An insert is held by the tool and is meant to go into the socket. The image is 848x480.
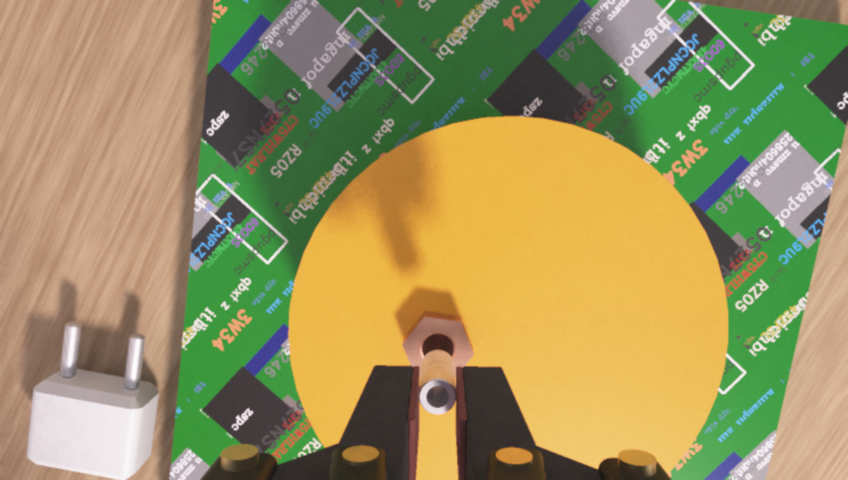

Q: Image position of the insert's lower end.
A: (437, 366)

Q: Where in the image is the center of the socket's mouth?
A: (438, 349)

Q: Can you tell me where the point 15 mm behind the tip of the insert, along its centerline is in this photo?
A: (437, 392)

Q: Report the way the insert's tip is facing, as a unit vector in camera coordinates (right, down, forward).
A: [0.02, -0.15, 0.99]

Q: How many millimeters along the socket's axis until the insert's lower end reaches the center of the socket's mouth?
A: 11.1 mm

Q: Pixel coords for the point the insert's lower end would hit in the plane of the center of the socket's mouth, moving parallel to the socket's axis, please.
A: (438, 349)

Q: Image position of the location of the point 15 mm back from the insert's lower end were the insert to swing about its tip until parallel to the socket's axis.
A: (437, 392)
